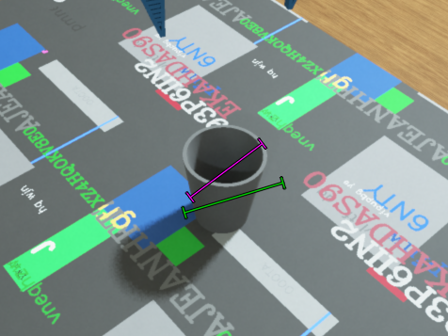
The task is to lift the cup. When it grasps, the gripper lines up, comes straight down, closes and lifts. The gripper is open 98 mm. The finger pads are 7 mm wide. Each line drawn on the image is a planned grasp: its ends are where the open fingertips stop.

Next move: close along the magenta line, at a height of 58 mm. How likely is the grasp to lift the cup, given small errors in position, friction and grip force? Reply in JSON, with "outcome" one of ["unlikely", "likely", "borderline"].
{"outcome": "likely"}
